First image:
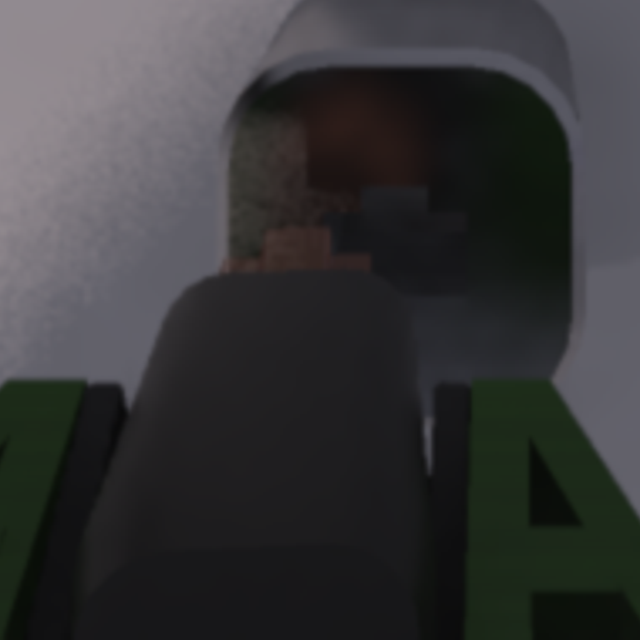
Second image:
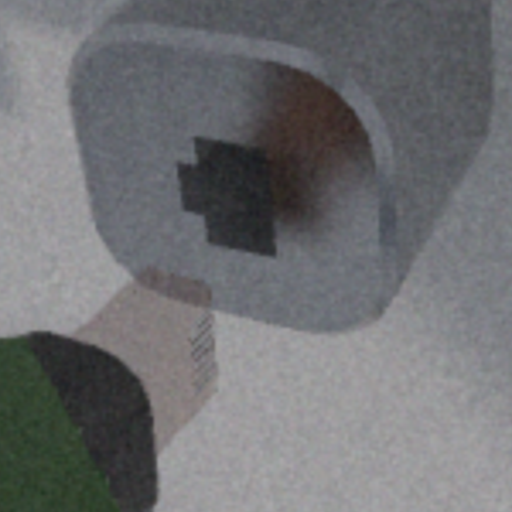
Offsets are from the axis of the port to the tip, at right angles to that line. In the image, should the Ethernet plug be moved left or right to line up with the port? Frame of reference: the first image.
Right
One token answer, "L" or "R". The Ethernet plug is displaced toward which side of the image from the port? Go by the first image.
L
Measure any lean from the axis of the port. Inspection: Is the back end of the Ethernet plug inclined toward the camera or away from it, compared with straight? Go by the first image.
The back end is inclined 5° toward the camera.
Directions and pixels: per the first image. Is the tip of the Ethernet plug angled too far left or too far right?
Too far left
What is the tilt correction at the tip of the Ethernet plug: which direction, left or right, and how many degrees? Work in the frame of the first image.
Right, 4°
